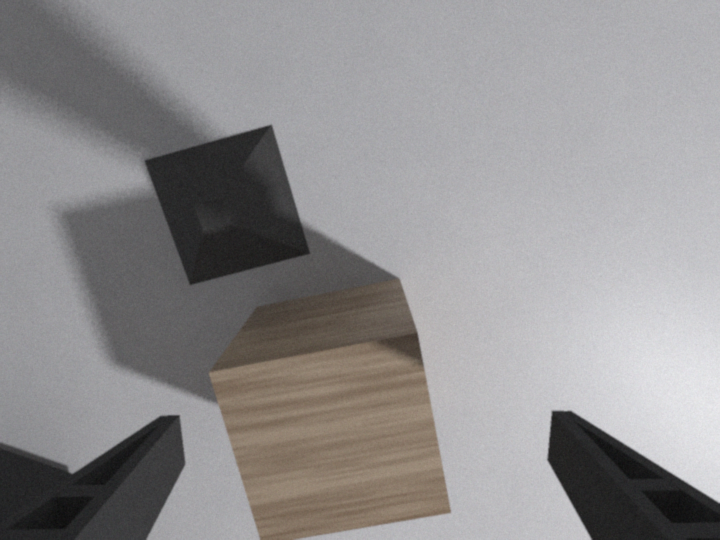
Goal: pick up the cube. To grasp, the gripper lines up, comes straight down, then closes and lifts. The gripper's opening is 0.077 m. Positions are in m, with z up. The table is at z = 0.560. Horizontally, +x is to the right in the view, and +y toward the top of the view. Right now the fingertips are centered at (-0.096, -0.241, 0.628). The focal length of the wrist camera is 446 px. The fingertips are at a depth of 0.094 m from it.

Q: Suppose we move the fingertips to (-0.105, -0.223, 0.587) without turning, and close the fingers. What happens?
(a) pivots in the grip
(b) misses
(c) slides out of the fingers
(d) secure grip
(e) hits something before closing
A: c

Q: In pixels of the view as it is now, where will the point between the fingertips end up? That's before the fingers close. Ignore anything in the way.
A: (332, 297)

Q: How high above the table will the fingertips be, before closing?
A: 0.027 m
